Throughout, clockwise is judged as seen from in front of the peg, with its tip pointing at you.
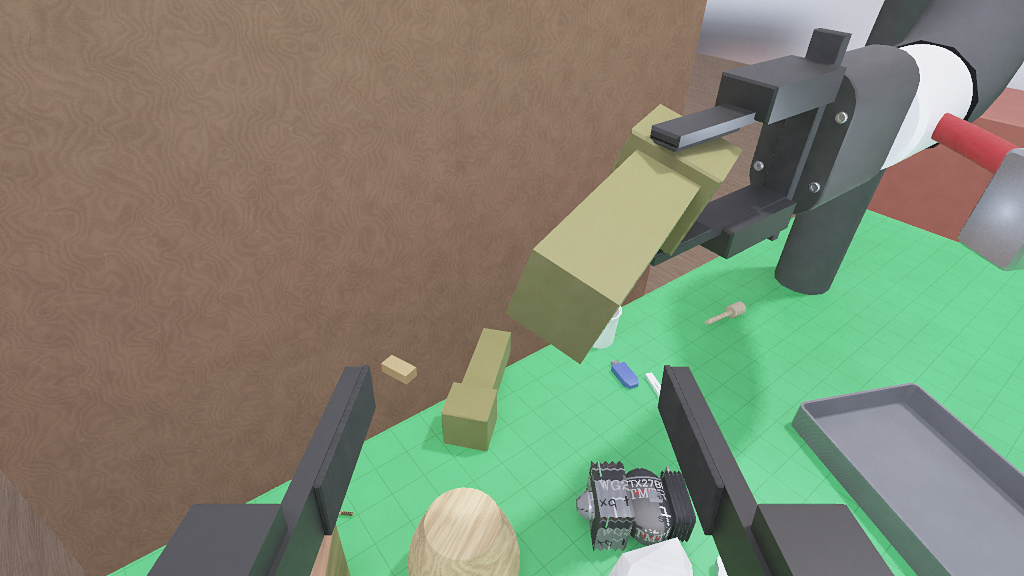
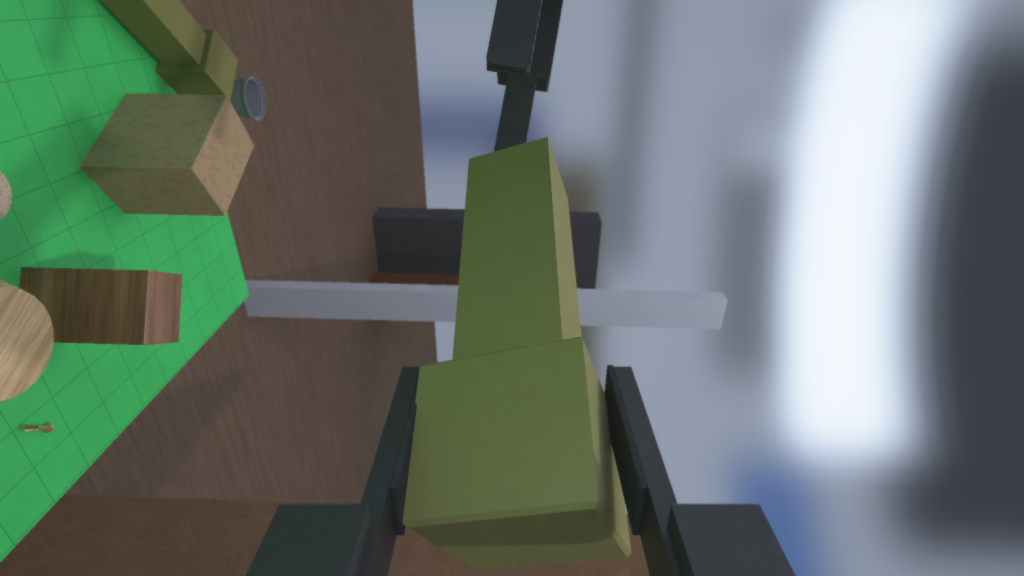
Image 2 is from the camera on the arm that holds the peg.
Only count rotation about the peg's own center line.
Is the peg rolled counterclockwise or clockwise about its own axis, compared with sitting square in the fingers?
Clockwise
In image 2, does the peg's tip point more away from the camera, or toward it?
Away
